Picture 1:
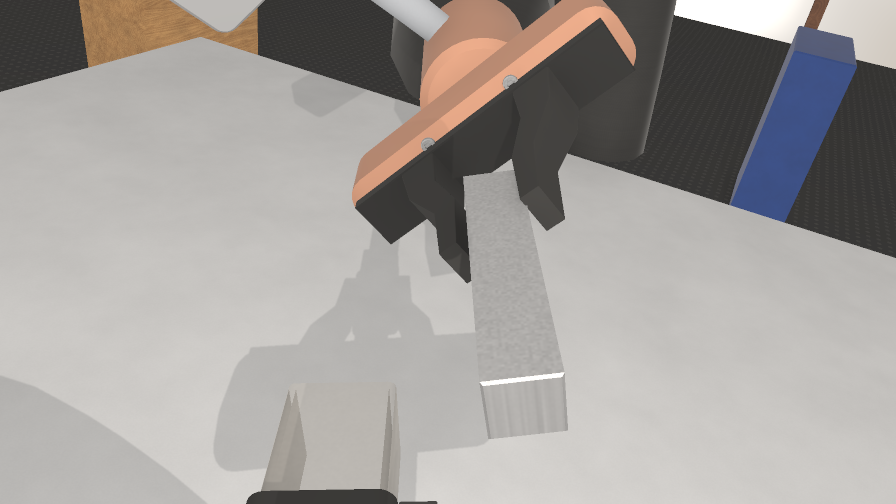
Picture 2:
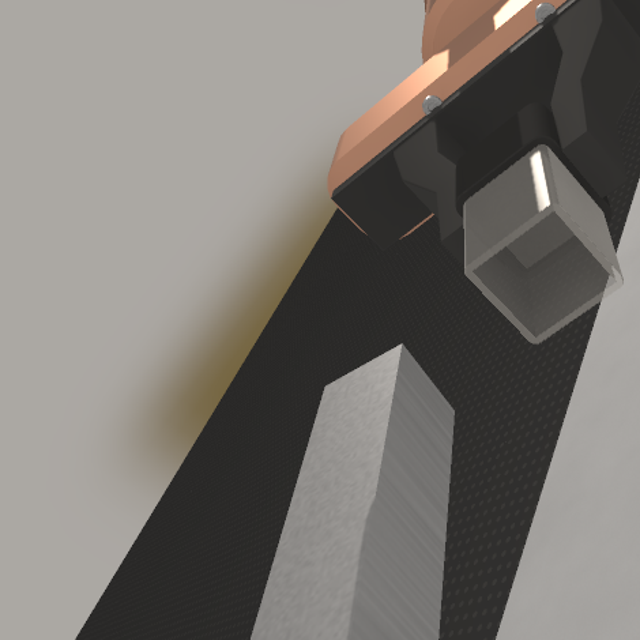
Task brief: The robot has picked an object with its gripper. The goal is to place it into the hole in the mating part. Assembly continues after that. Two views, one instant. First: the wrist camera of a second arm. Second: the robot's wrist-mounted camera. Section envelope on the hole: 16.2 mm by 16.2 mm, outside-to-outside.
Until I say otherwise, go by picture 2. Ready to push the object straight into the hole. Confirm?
No. Tilt the object's tail end 3 degrees to the far side, pivoting on its leading end. Turn it 7 degrees counterclockwise, as seen from its tail end. Shift the object 25 mm right and 21 mm to the near side. Then slide it straight in.

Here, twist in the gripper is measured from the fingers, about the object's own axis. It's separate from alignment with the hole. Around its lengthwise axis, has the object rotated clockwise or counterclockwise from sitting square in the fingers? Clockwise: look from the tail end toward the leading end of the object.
Counterclockwise

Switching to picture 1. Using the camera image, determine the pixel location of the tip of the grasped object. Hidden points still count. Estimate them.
[525, 409]

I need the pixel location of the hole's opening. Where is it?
[346, 422]

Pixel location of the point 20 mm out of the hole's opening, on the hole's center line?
[357, 352]

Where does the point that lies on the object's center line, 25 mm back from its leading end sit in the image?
[512, 321]

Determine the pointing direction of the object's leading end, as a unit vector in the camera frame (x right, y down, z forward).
[0.02, 0.56, -0.83]

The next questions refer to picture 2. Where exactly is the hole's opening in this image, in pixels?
[544, 276]

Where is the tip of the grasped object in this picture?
[390, 396]

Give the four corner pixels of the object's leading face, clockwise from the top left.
[330, 385], [401, 345], [450, 408], [380, 445]

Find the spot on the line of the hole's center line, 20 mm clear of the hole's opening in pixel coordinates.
[555, 346]

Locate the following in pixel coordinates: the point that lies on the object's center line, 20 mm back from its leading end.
[377, 472]

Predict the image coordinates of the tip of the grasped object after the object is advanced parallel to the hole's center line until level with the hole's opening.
[391, 386]

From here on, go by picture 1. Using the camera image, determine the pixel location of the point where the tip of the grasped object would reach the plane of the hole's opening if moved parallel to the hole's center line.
[527, 419]

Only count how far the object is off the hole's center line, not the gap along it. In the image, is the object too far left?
No

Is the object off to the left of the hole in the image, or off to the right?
It's off to the right.
